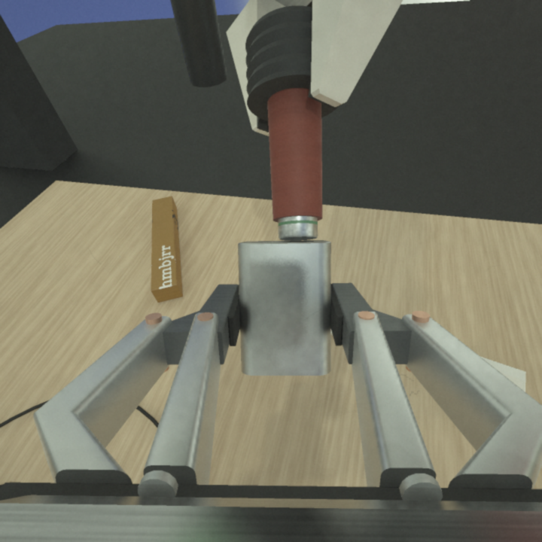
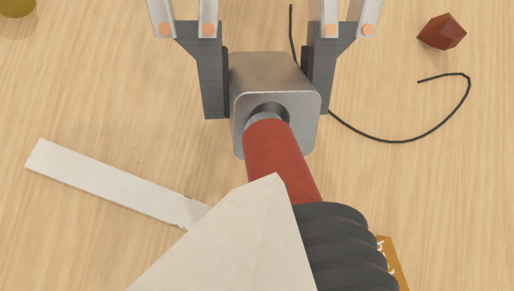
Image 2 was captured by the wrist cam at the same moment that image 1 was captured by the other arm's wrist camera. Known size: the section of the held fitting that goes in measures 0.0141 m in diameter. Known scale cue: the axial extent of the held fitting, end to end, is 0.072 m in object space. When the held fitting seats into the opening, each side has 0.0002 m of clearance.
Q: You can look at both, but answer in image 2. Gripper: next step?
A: Tilt the held fitting's tail end 7 degrees toward the camera, pivoting on its tip. Move the held fitting 2.3 mm right and 0.9 mm toward the camera. Then slide it straight in.
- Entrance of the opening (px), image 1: (293, 241)
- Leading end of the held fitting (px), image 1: (298, 238)
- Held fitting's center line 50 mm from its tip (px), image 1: (294, 100)
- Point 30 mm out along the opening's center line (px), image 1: (292, 154)
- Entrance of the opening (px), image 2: (268, 121)
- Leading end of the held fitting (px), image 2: (263, 127)
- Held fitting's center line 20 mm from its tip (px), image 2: (275, 165)
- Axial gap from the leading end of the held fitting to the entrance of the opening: 1.0 mm
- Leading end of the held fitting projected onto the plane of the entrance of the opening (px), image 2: (263, 126)
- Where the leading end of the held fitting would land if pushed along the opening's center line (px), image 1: (298, 241)
